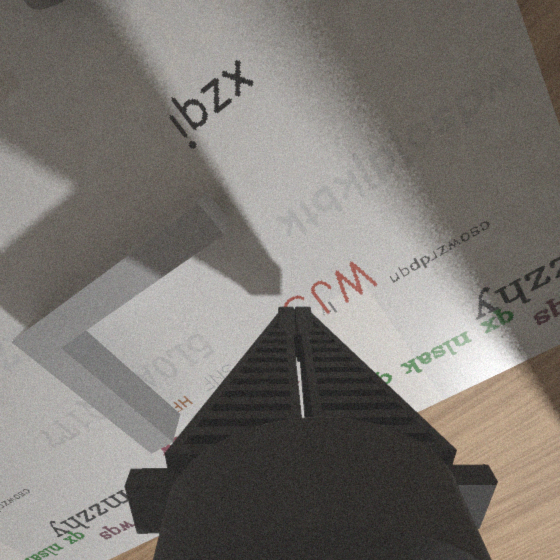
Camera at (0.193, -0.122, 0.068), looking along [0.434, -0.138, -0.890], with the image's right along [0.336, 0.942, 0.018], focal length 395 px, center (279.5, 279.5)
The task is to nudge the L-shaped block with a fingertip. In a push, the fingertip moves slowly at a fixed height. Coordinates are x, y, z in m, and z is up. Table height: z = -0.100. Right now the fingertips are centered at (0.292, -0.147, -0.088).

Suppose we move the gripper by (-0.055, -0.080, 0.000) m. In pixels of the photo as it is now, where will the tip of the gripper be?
(79, 273)

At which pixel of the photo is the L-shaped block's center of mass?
(117, 330)

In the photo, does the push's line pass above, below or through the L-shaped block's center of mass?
Above it

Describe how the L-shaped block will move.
It slides, and turns counterclockwise by about 30° (seen from above).
